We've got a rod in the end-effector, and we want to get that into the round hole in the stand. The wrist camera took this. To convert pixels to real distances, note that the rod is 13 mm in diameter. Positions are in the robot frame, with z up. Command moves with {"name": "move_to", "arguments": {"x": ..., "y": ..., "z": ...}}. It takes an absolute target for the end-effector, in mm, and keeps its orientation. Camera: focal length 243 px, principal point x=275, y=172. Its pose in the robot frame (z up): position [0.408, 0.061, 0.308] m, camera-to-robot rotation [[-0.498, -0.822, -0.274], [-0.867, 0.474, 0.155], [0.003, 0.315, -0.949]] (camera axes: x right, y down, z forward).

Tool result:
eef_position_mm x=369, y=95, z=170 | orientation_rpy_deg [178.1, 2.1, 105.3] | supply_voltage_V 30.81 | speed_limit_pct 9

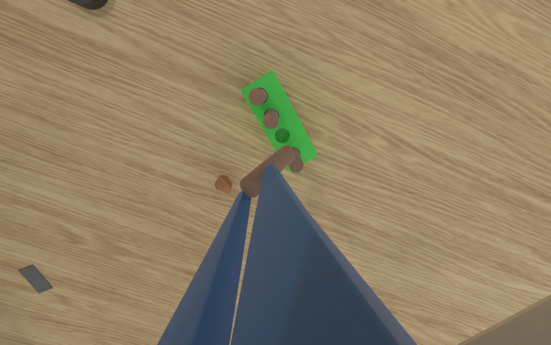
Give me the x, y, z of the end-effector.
x=369, y=95, z=170
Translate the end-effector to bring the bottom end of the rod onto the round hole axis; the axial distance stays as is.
{"name": "move_to", "arguments": {"x": 372, "y": 96, "z": 170}}
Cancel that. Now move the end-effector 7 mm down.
{"name": "move_to", "arguments": {"x": 369, "y": 95, "z": 163}}
